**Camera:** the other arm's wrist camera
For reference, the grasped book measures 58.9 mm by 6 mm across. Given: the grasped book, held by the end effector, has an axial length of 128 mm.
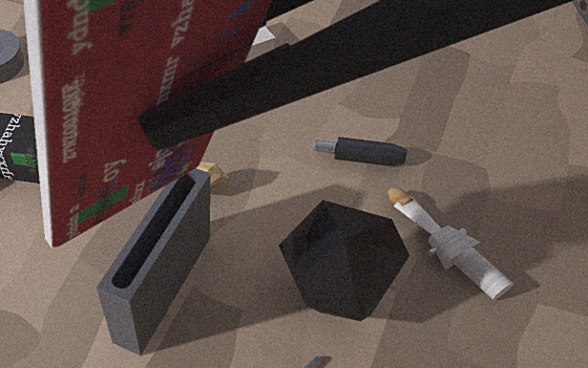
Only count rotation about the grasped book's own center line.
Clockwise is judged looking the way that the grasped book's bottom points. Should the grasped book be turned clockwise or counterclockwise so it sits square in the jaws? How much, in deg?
14° clockwise
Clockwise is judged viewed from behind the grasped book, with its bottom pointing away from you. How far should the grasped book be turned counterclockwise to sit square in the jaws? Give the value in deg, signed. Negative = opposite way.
-14
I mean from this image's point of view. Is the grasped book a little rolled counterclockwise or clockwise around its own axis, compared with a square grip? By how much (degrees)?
14° counterclockwise
